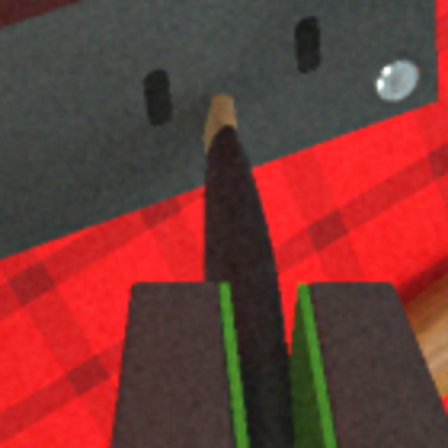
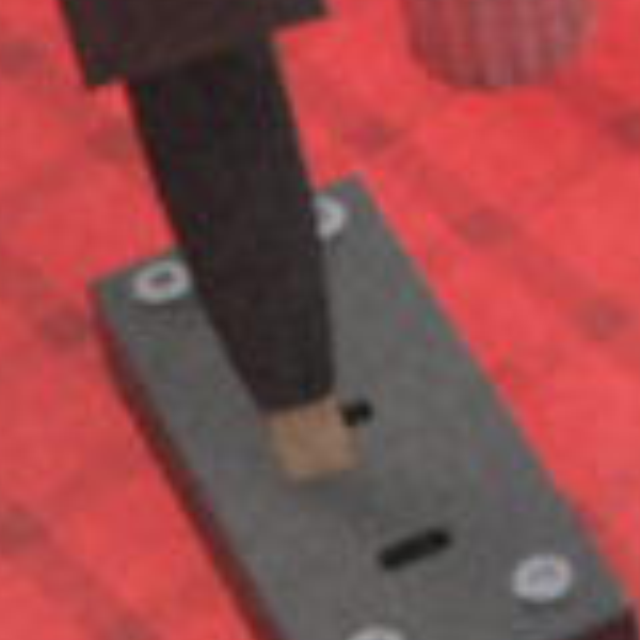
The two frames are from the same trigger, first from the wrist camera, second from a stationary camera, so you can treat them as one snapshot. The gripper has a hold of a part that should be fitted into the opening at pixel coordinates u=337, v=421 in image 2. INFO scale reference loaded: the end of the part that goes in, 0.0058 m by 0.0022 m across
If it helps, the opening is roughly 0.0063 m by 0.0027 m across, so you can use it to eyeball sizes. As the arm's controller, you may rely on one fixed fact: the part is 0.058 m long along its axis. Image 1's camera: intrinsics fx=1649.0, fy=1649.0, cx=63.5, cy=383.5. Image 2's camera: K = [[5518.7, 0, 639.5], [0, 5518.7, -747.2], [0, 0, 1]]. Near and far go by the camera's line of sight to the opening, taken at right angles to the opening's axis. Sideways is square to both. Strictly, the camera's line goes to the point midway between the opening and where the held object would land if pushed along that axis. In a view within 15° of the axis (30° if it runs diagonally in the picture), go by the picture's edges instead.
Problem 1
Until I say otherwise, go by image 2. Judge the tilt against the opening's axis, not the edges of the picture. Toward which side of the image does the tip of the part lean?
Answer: Right
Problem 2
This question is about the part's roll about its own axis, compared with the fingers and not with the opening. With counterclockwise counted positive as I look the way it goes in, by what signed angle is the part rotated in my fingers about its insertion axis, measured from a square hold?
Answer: -8°
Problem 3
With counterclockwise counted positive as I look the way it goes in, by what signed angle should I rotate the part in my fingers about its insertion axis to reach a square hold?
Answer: 8°
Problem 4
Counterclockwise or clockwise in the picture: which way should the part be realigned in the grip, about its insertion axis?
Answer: counterclockwise
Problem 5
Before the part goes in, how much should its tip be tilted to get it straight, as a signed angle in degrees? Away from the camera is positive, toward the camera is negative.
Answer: +20°
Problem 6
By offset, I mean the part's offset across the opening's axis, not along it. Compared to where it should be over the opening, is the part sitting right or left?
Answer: left
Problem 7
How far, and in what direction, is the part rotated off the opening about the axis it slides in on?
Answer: 17 degrees clockwise
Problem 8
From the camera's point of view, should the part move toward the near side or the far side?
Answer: Toward the far side.
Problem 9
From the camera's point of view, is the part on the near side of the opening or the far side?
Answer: The near side.
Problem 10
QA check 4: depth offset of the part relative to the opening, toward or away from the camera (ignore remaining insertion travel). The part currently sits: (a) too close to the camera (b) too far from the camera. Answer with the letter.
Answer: a
